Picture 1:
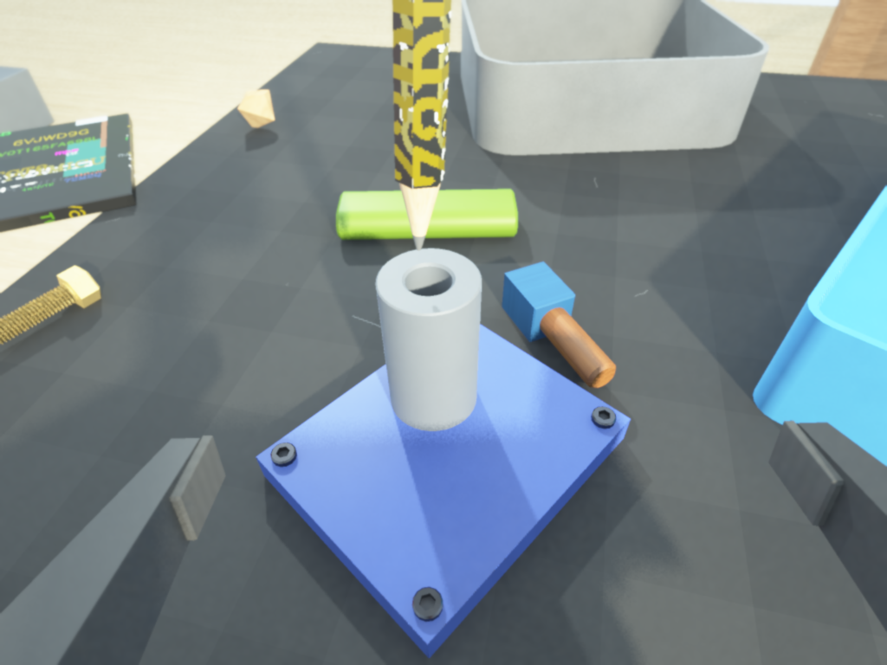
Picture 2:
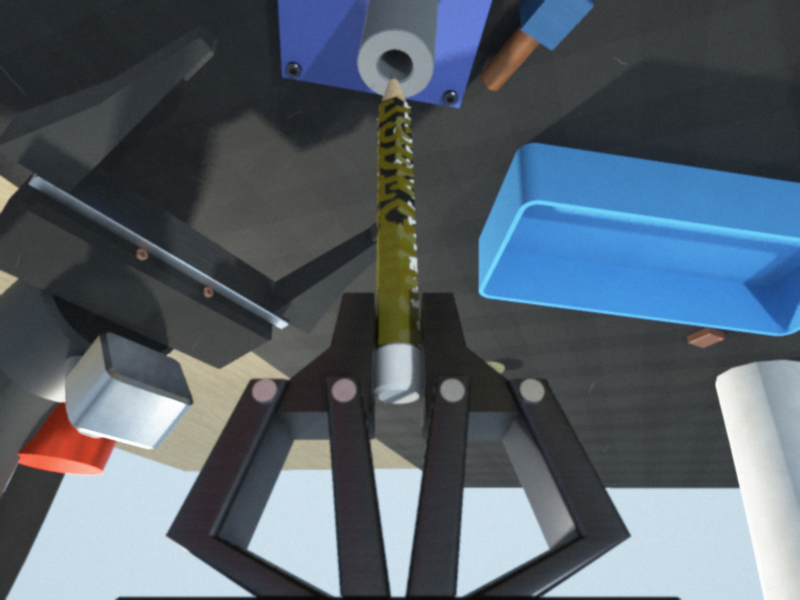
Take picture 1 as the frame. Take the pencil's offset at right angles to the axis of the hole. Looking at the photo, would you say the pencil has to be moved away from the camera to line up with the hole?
No

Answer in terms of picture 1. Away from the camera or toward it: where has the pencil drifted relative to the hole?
Away from it

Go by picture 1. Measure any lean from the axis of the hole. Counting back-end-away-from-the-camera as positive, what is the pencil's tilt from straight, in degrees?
4 degrees

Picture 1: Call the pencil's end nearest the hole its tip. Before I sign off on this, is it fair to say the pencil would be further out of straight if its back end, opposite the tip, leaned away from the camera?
Yes

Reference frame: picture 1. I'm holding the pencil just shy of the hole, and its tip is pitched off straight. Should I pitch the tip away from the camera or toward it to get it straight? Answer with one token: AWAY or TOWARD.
AWAY

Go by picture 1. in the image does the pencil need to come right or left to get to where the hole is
right

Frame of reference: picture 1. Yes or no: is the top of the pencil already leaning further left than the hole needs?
no

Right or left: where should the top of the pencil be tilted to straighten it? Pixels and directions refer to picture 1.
left
